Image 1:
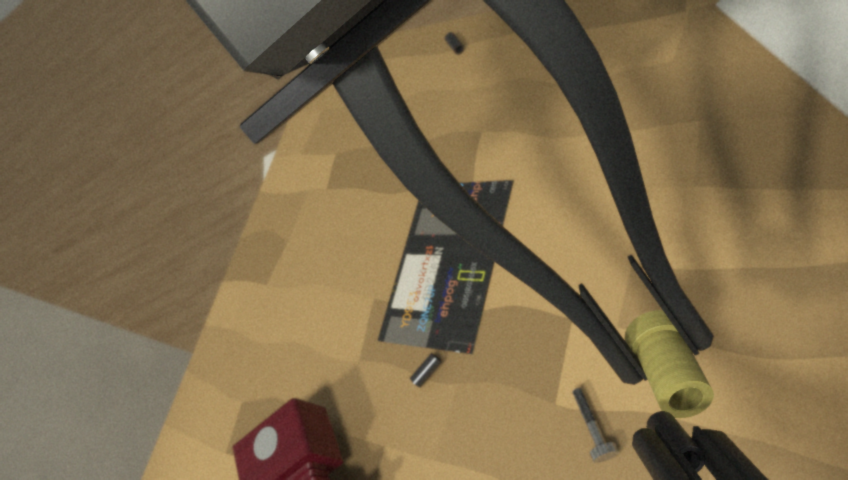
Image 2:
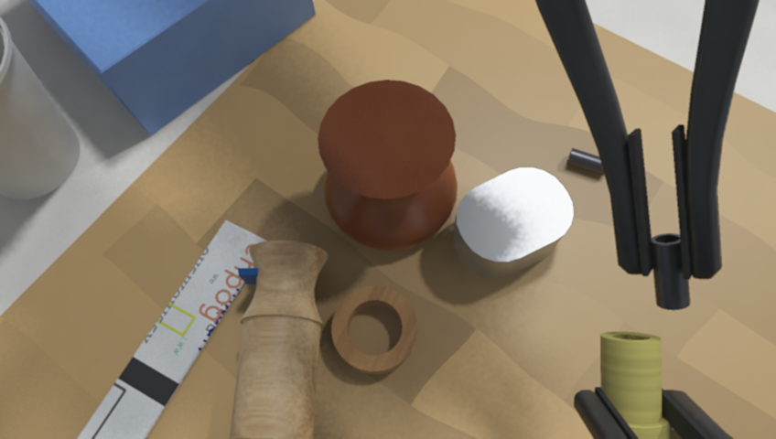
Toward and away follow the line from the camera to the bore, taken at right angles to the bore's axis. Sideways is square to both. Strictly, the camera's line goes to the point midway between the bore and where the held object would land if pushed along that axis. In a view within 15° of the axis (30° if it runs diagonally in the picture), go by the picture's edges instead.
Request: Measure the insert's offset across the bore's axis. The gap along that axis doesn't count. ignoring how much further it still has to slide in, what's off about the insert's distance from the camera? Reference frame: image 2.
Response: it's too close
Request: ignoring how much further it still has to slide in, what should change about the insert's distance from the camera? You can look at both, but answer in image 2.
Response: make it farther
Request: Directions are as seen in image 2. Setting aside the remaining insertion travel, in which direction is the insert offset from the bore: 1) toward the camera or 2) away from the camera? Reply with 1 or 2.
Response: 1
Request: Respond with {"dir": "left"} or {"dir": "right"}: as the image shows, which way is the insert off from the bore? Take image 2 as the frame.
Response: {"dir": "right"}
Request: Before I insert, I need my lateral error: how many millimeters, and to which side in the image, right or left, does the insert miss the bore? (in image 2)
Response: 9 mm, right
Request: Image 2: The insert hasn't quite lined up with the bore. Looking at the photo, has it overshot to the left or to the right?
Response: It has overshot to the right.
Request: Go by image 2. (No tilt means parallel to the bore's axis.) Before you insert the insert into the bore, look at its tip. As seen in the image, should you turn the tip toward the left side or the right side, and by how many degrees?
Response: The left side, 4 degrees
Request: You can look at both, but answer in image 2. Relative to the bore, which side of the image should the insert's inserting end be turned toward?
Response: Left
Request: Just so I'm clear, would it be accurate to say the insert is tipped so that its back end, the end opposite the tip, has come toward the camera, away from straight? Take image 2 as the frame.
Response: Yes
